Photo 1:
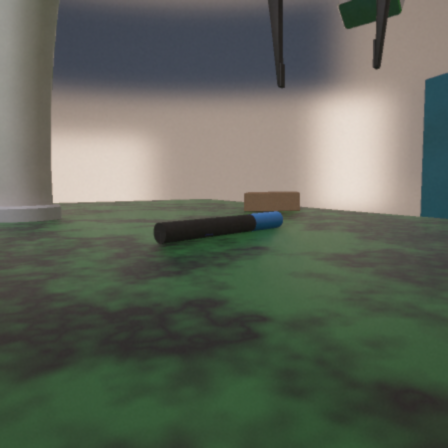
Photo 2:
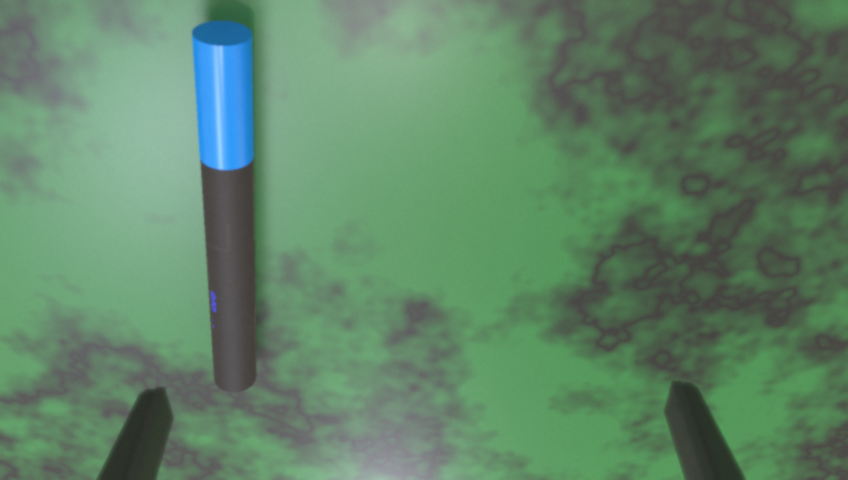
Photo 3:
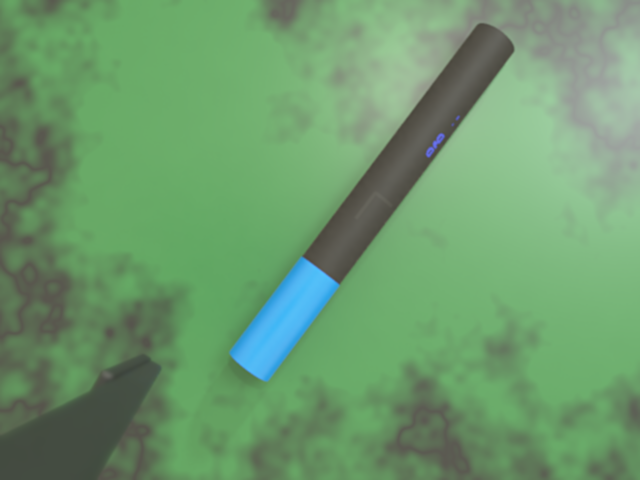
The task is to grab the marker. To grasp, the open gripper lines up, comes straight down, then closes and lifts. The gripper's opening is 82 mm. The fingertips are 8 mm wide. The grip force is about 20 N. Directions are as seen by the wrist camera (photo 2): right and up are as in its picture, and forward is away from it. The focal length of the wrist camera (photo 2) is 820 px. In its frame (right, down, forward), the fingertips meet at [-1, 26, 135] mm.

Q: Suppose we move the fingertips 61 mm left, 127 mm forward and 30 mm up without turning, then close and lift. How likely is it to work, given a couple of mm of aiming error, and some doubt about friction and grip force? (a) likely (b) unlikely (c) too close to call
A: c
